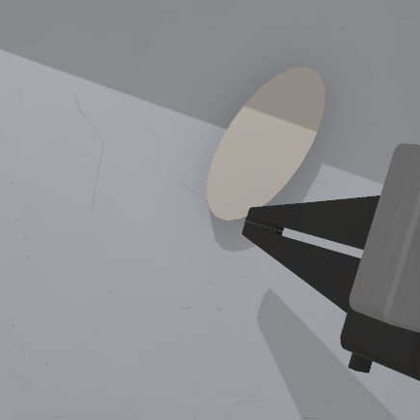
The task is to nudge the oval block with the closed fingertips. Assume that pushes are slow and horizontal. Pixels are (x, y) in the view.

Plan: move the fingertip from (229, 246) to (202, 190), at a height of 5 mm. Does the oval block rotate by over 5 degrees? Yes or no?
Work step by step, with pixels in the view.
In the view, it goes mostly up.
The center of mass is at (265, 144).
The push's line passes left of the center of mass.
Pushing up, left of the center of mass, turns it clockwise.
Answer: Yes
